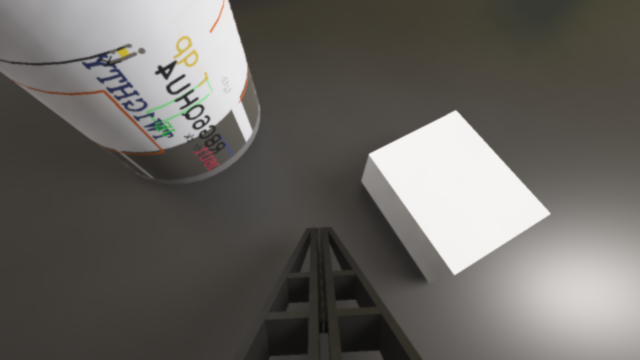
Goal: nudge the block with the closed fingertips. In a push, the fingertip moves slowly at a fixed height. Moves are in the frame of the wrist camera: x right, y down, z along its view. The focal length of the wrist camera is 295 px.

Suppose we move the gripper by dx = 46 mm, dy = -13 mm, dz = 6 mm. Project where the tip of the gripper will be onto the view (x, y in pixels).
(435, 196)

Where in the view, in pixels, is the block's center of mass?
(442, 195)

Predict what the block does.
It slides along with almost no turn.

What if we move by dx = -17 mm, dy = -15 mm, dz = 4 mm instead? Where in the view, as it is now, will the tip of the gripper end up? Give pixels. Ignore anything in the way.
(277, 190)

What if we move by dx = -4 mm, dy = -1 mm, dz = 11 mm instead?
(308, 223)

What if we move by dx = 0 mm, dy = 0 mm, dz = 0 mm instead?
(319, 232)
